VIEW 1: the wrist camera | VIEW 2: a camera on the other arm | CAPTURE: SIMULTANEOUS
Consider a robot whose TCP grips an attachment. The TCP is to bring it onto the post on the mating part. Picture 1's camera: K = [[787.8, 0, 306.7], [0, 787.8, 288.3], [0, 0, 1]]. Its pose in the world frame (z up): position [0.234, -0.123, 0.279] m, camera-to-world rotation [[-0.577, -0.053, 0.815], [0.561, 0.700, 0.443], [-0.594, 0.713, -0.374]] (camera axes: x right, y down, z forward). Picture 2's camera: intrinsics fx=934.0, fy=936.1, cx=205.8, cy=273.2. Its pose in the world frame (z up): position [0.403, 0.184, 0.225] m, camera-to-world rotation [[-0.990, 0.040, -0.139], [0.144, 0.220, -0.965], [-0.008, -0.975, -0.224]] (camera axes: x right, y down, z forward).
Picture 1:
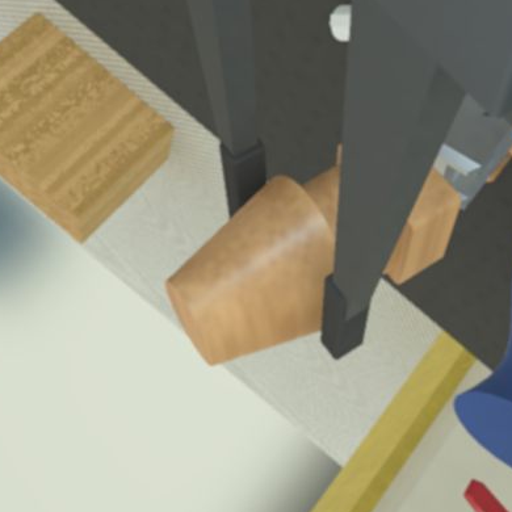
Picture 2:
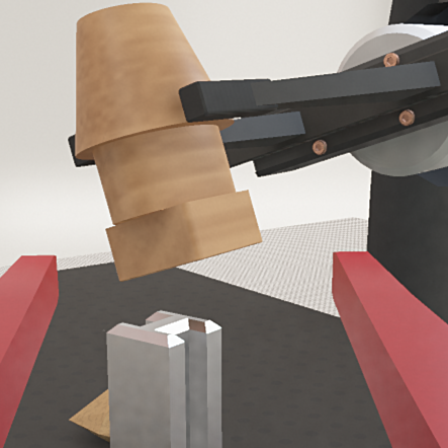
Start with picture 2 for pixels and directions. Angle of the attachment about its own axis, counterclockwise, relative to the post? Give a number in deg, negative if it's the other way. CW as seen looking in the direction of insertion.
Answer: 1
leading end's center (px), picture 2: (192, 262)
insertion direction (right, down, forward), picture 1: [0.59, -0.71, 0.37]
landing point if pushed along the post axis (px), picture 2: (192, 314)
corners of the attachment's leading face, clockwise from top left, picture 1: (386, 114), (463, 197), (442, 259), (375, 183)

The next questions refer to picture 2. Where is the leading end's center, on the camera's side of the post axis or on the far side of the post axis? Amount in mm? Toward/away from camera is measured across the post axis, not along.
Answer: far side, 7 mm

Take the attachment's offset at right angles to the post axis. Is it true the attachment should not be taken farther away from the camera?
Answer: Yes
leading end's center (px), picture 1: (415, 189)
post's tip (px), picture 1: (435, 174)
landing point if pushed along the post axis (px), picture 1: (445, 153)
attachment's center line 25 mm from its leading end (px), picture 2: (164, 164)
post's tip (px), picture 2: (164, 322)
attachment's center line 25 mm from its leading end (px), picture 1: (330, 240)
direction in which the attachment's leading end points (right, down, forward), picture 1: [0.82, -0.50, 0.27]

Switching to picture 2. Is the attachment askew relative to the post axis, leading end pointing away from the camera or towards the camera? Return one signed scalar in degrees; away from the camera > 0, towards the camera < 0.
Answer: -12

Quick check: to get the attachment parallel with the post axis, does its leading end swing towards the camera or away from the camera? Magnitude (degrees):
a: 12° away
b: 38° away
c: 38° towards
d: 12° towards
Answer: a

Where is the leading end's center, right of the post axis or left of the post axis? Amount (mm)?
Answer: right, 7 mm

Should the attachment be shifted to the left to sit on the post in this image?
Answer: Yes
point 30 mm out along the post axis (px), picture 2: (161, 200)

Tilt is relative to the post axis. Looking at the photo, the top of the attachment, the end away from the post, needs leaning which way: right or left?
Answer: right

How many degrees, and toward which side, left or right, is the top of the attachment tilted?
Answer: 15 degrees, left
